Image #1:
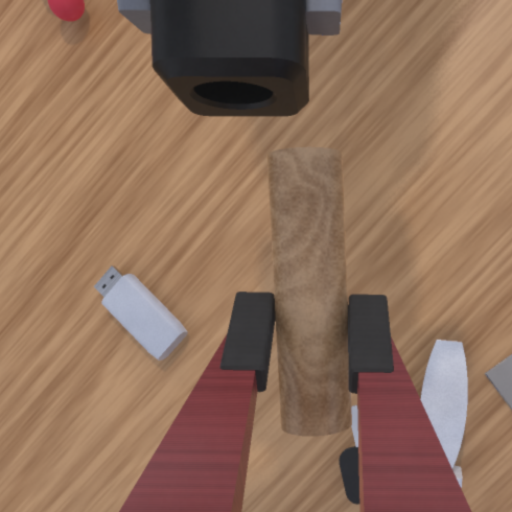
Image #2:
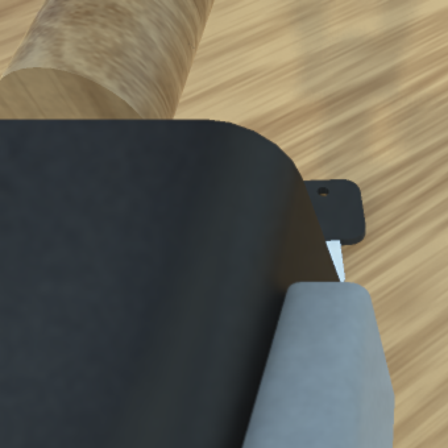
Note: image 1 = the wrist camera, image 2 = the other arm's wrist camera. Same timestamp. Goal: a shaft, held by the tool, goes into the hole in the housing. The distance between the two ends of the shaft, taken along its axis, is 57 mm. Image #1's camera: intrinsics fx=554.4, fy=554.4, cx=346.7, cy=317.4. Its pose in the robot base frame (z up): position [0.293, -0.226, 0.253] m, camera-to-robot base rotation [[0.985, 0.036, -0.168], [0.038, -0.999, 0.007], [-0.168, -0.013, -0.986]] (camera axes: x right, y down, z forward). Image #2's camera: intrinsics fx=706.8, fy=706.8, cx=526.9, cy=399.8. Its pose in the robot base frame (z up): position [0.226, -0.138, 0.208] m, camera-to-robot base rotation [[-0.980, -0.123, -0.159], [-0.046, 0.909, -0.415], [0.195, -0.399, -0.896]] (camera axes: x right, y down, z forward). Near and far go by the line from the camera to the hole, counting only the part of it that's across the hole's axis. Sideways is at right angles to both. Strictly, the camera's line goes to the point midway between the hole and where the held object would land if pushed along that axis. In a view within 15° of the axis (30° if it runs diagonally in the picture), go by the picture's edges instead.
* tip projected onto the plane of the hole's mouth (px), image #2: (42, 215)
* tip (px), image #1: (304, 154)
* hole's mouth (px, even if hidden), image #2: (187, 215)
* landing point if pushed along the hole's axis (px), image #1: (304, 96)
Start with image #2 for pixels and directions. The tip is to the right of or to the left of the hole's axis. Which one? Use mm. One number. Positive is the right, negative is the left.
-11.2
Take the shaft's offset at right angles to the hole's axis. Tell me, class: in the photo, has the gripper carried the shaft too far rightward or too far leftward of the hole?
It has carried it too far leftward.
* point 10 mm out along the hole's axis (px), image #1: (234, 146)
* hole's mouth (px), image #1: (233, 96)
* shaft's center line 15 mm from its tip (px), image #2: (116, 48)
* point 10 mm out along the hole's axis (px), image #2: (209, 144)
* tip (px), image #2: (78, 133)
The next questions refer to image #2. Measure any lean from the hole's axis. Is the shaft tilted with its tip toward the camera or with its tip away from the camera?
It's tilted 3° with its tip toward the camera.
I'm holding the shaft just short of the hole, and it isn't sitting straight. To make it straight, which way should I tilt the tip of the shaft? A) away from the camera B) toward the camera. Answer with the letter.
A
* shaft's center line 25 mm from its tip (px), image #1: (310, 276)
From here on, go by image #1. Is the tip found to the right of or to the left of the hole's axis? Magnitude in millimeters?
14.1 mm right
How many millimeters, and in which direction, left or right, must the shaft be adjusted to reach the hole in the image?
14.1 mm, left
